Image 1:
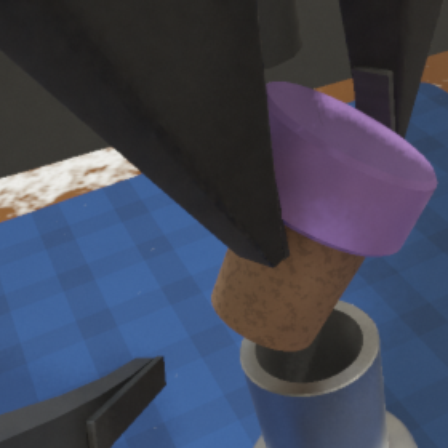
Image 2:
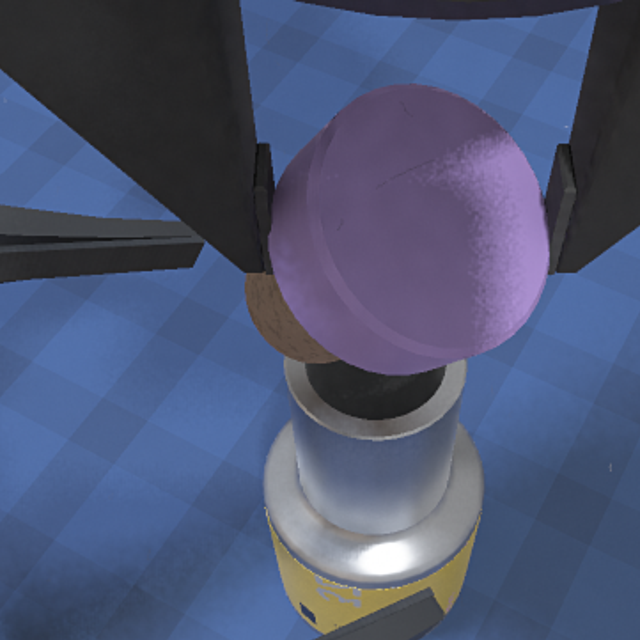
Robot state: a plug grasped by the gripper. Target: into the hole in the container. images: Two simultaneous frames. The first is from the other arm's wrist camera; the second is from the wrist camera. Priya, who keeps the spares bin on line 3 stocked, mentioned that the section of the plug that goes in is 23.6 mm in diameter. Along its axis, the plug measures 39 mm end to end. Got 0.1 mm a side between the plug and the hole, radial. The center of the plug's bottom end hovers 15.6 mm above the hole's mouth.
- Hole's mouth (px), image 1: [309, 342]
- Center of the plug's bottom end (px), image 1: [263, 315]
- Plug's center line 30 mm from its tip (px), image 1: [330, 178]
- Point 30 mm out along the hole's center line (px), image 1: [286, 227]
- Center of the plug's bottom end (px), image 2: [311, 295]
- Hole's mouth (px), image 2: [375, 358]
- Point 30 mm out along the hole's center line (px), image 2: [377, 239]
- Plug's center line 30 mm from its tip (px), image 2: [404, 239]
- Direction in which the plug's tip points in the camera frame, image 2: [-0.45, 0.12, 0.88]
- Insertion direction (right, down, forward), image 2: [-0.01, 0.50, 0.86]
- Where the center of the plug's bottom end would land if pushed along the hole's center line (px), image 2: [316, 351]
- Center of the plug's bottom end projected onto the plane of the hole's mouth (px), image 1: [277, 370]
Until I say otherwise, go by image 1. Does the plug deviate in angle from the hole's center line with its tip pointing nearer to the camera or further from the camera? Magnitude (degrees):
Nearer, 6°
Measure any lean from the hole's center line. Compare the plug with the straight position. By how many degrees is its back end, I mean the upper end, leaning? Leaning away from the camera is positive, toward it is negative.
+6°
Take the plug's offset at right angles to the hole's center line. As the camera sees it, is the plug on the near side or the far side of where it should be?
the near side
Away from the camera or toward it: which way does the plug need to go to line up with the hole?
away
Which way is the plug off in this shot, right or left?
It's off to the left.
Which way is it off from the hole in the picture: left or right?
Left
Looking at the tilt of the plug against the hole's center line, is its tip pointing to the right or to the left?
Left
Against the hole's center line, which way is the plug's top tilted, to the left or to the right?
Right
